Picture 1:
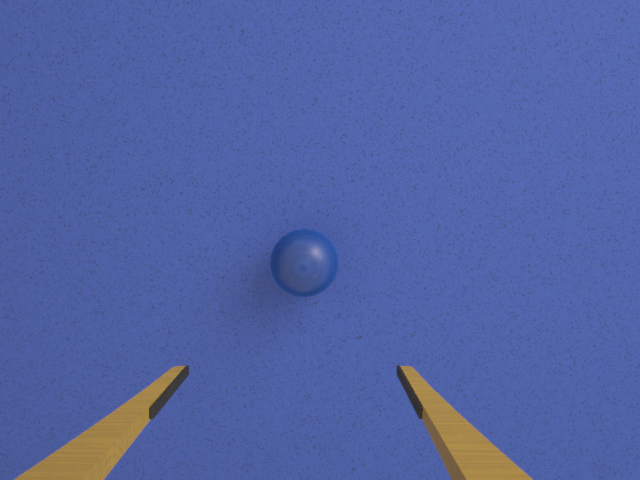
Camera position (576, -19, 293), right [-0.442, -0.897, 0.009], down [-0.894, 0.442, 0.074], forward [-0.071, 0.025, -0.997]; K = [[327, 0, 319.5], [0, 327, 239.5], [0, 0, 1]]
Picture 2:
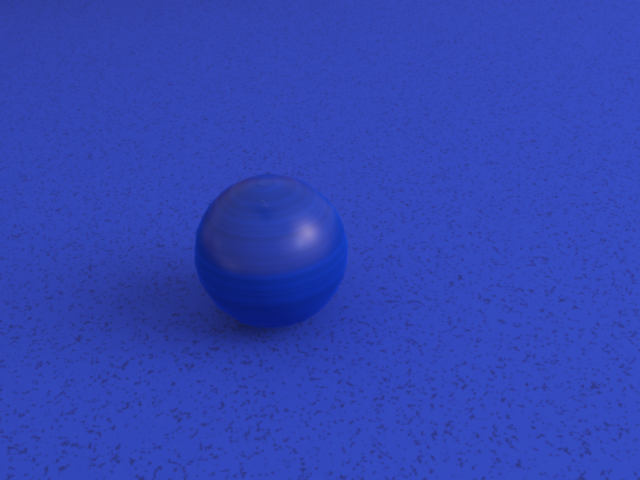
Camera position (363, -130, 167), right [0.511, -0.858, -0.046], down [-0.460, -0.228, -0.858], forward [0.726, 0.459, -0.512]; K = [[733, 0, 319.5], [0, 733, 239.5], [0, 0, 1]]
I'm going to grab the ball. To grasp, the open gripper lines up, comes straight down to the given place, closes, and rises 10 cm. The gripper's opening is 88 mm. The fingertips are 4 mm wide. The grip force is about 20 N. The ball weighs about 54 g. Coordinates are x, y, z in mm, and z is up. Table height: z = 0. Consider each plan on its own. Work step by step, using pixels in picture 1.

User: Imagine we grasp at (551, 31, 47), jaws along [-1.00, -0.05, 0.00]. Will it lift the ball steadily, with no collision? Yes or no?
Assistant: Open fingertips: (243, 224) and (301, 324)
Their height above the table: 47 mm
Way in: clear.
Between the pads: nothing. They close 2 mm to the side of it.
Answer: No

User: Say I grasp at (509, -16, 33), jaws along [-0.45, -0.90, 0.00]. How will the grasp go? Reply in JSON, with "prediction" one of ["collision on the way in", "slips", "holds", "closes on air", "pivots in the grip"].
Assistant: Open fingertips: (296, 292) and (404, 292)
Their height above the table: 33 mm
Way in: a finger hits the ball at (295, 293).
Answer: {"prediction": "collision on the way in"}

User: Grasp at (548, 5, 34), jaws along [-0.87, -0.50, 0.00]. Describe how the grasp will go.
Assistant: Open fingertips: (259, 230) and (351, 291)
Their height above the table: 34 mm
Way in: clear.
The fingers overlap it by 21 mm from their tips.
Width at the pads: 53 mm
Once gripped, the pads press on it about 15° from head-on.
Weight: about 54 g
Center of mass: (304, 262), 3 mm horizontally from the middle of where it's gripped
The pads can hold that.
Answer: It's held firmly, and lifts cleanly.

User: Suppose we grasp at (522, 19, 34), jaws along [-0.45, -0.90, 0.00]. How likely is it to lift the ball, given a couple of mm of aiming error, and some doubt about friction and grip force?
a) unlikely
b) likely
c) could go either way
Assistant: Open fingertips: (249, 297) and (359, 297)
Their height above the table: 34 mm
Way in: clear.
The fingers overlap it by 5 mm from their tips.
They only catch its edge, so the first finger pushes it aside.
Answer: a

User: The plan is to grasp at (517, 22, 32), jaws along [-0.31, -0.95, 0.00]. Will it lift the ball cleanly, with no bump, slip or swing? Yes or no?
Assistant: Open fingertips: (250, 311) and (357, 296)
Their height above the table: 32 mm
Way in: clear.
Between the pads: nothing. They close 3 mm to the side of it.
Answer: No
